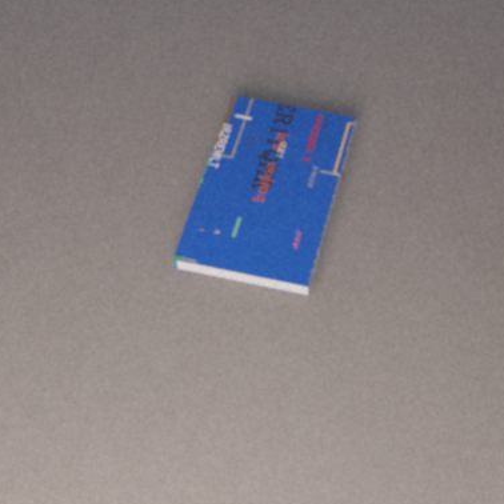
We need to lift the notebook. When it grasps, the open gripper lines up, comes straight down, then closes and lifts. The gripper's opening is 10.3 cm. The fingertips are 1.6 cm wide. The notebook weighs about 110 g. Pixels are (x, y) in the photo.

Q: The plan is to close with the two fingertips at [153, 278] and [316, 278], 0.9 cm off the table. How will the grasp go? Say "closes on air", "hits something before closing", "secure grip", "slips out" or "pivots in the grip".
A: slips out
